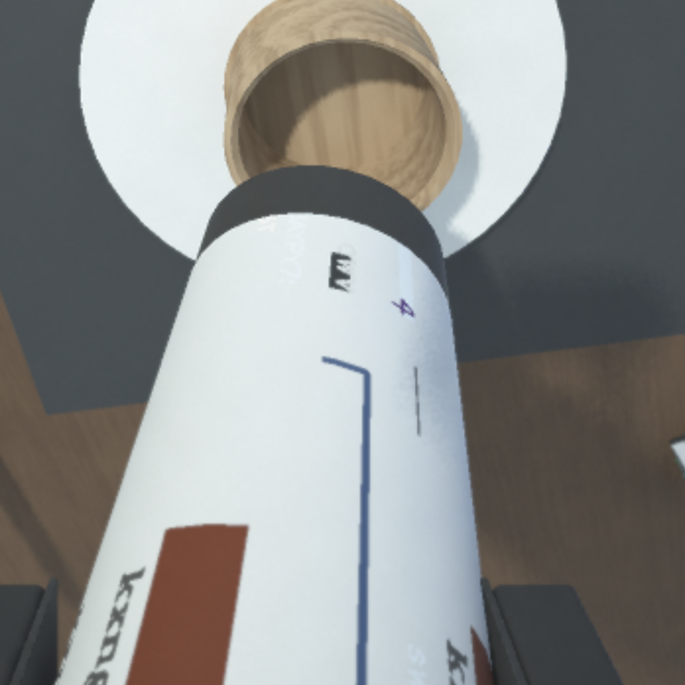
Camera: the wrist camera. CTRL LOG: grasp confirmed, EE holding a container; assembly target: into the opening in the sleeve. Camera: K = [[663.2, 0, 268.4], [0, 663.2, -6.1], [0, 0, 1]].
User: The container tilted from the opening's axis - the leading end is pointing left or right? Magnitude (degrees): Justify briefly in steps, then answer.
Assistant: Leading end at (321, 256)
50 mm back along its center line: (299, 470)
If it were straight, that would be at (343, 456)
The difference has a component of 46.4 px left
At about 5.68 px/mm, that's 46.4 / 5.68 = 8.2 mm
Its tail end leans asin(8.2 / 50) = 9° that way, so its leading end points right
Final answer: 9° right
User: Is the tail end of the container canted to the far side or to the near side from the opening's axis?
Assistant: Far side
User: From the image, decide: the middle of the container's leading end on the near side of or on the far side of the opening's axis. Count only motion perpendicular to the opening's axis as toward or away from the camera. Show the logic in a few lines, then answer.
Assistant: Leading end at (321, 256), opening at (342, 141)
Gap along the axis ≈ 31.5 mm
Pushed straight in, it lands at (313, 181)
Its miss has a component of 35.1 px to the far side
Scale that way ≈ 3.01 px/mm
Offset = 35.1 / 3.01 = 11.7 mm
Final answer: Far side
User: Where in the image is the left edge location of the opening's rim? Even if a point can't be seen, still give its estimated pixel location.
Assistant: (239, 156)
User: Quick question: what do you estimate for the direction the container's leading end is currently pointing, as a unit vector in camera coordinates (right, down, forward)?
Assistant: [0.15, -0.40, 0.90]
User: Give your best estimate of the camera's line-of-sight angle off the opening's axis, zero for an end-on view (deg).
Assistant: 32
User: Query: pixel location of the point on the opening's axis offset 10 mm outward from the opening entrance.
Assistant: (346, 161)
